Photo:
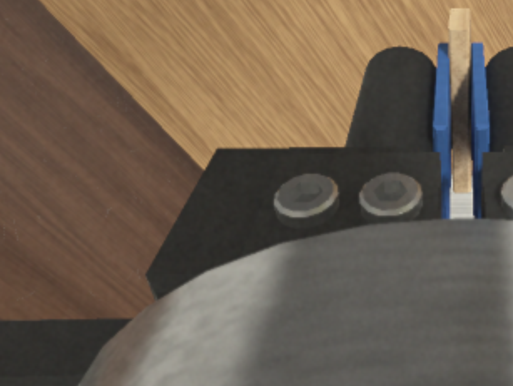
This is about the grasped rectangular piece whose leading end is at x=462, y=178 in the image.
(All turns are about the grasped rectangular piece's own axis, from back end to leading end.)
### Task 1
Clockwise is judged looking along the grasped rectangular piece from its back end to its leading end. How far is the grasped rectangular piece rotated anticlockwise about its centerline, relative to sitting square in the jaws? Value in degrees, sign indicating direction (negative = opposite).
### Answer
-2
